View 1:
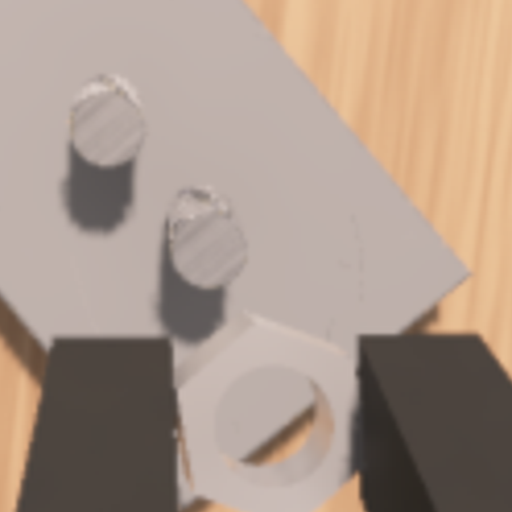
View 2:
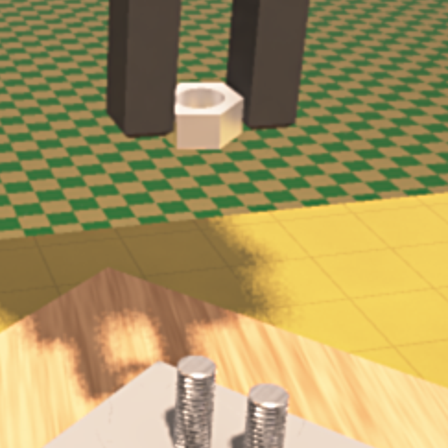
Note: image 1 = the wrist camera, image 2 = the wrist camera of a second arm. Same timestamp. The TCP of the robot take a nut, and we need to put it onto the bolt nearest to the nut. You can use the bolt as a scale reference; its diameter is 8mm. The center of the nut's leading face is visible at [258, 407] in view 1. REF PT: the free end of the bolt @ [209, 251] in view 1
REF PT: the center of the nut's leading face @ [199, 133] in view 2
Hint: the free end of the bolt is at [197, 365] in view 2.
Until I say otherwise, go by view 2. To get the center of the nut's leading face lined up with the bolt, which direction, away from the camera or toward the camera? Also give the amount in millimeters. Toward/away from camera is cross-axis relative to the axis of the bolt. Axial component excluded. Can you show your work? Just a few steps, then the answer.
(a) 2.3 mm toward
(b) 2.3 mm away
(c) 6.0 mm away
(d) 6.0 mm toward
Leading end at [199, 133], bolt at [197, 365]
Gap along the axis ≈ 47.3 mm
Pushed straight on, it lands at [186, 358]
Its miss has a component of 6.2 px away from the camera
Scale that way ≈ 2.7 px/mm
Offset = 6.2 / 2.7 = 2.3 mm
=> a
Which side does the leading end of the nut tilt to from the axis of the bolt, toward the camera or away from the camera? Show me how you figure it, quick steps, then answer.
Leading end at [199, 133]
10 mm back along its center line: [200, 80]
If it were straight, that would be at [203, 78]
The difference has a component of 1.9 px toward the camera
At about 1.81 px/mm, that's 1.9 / 1.81 = 1.0 mm
Its tail end leans asin(1.0 / 10) = 6° that way, so its leading end points away from the camera
=> away
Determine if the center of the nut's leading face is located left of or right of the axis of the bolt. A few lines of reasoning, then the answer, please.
Leading end at [199, 133], bolt at [197, 365]
Gap along the axis ≈ 47.3 mm
Pushed straight on, it lands at [186, 358]
Its miss has a component of 10.5 px left
Scale that way ≈ 5.05 px/mm
Offset = 10.5 / 5.05 = 2.1 mm
=> left
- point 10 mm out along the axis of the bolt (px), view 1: [214, 271]
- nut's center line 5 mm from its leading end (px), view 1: [269, 421]
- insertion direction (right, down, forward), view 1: [0.05, -0.03, 1.00]
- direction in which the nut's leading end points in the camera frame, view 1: [-0.03, 0.06, 1.00]
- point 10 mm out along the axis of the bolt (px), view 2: [199, 321]
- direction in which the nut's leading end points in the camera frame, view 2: [0.06, 0.81, 0.59]
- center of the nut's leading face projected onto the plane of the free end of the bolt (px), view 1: [220, 279]
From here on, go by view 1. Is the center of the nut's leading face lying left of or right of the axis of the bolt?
right
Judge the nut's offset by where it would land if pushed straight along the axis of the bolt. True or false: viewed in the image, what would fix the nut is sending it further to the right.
False
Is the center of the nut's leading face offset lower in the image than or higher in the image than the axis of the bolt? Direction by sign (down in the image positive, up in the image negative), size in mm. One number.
2.9
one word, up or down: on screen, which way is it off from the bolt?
down
